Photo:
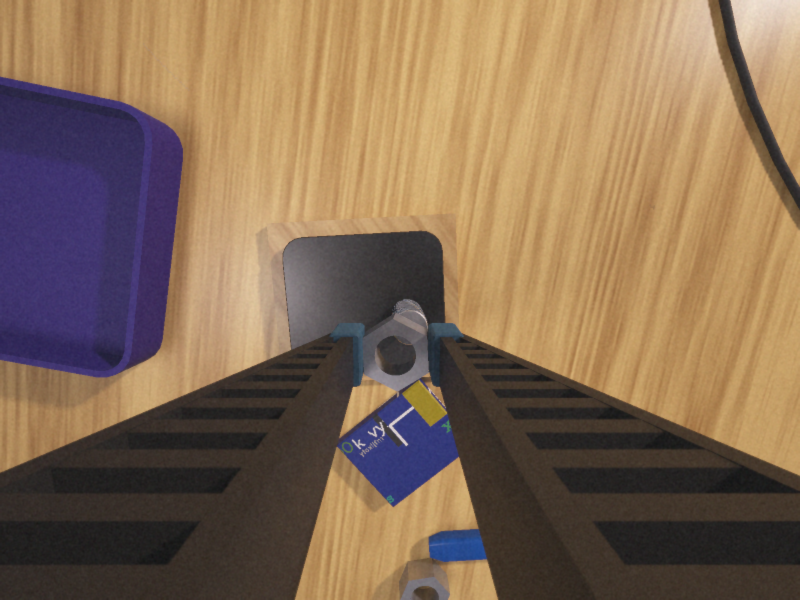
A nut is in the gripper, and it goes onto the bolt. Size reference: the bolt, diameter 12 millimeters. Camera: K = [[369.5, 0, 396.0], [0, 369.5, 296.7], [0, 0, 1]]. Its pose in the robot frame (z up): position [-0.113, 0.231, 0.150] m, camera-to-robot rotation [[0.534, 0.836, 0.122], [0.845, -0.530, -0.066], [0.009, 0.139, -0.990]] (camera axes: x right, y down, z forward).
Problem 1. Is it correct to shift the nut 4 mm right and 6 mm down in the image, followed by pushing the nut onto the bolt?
Not yet. That move goes the wrong way. Swing the nut's back end 5 degrees right, pivoting on its leading end. Shift the nut 4 mm right and 6 mm up in the image. Then guide it straight on.
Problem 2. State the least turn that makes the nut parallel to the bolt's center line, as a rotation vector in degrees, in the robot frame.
[-4, 2, 0]
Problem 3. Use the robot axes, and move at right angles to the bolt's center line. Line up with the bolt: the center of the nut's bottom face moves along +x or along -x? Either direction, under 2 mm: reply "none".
-x
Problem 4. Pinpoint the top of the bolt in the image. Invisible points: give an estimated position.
[410, 327]
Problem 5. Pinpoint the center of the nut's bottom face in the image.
[397, 346]
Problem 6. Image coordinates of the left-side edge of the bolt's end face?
[392, 327]
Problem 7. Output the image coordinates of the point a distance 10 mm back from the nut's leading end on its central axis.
[395, 355]
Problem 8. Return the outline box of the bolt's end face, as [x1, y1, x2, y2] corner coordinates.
[392, 310, 427, 345]
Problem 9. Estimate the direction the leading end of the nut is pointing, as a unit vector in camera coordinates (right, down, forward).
[0.08, -0.14, 0.99]
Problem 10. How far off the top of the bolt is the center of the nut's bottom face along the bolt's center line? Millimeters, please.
Unclear from nearly end-on: probably 0 to 6 mm. A side view would help.
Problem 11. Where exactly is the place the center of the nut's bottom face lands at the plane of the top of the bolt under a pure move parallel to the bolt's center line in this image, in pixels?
[397, 345]
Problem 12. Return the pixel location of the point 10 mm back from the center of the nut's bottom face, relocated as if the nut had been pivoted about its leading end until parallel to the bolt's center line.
[398, 355]
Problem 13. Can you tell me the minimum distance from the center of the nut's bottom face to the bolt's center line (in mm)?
7 mm
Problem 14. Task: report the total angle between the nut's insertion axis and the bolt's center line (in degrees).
5 degrees
